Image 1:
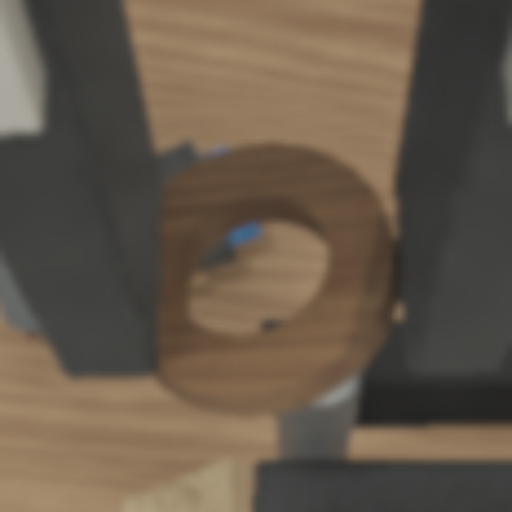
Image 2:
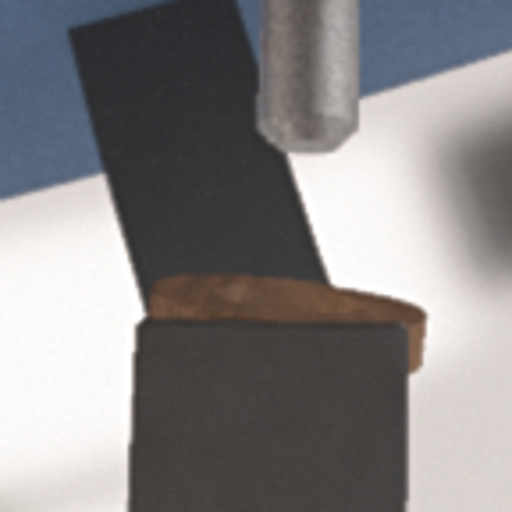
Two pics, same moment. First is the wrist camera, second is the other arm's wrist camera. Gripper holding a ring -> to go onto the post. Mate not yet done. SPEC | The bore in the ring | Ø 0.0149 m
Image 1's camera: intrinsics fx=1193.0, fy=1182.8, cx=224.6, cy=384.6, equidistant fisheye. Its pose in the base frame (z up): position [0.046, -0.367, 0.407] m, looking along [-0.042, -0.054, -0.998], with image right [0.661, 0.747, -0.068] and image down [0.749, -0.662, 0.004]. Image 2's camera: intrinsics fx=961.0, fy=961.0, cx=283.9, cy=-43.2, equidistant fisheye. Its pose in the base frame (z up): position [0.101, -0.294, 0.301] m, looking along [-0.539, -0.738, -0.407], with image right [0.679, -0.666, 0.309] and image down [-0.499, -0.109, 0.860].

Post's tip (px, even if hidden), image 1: (319, 356)
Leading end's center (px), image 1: (262, 288)
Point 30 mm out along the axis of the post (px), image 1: (327, 231)
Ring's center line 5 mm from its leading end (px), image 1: (249, 263)
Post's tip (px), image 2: (308, 148)
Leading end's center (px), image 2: (290, 298)
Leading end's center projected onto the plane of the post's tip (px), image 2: (292, 161)
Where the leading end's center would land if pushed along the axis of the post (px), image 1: (265, 340)
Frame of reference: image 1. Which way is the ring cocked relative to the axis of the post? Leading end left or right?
Right
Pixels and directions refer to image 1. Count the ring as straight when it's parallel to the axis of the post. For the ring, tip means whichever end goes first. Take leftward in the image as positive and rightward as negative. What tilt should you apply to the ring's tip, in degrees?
14°
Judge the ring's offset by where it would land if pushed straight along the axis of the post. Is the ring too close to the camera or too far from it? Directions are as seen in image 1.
Too far
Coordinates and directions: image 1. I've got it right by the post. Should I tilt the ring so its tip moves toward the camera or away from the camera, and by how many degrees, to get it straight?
Tip away from the camera, 6°
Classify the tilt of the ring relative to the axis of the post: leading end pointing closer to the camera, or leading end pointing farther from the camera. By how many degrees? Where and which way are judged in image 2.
14 deg closer
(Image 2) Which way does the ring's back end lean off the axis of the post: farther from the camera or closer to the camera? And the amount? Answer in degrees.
14 deg farther
